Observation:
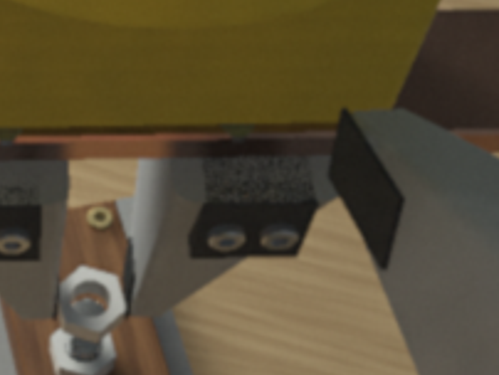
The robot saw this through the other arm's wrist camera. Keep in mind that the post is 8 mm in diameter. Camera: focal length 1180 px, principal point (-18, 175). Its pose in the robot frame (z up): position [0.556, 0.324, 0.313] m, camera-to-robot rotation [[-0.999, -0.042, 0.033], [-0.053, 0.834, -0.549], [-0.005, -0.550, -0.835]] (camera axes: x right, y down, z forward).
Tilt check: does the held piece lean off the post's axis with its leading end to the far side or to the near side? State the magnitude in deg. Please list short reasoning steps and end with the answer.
If it were straight, the held piece would be seen about 27° from end-on
It's seen about 22° from end-on
Its upper end leans 27 - 22 = 5° to the near side, so its leading end points to the far side
Final answer: Far side, 5°
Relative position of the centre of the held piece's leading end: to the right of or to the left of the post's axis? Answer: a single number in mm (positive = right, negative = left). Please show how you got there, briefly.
Leading end at (88, 311), post at (88, 314)
Gap along the axis ≈ 1.6 mm
Pushed straight on, it lands at (88, 314)
Its miss has a component of 0.1 px right
Scale that way ≈ 4.8 px/mm
Offset = 0.1 / 4.8 = 0.0 mm
Final answer: 0.0
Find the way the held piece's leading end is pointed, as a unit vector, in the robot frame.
[-0.01, -0.08, -1.00]
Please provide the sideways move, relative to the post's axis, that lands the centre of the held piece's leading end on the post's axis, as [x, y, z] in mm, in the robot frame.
[0.0, 0.0, 0.0]
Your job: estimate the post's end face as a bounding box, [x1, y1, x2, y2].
[70, 298, 106, 331]
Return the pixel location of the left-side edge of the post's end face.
(70, 311)
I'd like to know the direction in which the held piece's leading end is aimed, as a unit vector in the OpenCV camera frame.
[0.02, 0.48, 0.88]
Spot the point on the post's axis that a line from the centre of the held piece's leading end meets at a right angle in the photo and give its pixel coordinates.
(88, 311)
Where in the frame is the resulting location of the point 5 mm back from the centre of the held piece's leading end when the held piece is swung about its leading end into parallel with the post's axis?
(90, 300)
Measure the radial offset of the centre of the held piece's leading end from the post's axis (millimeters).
0.0 mm
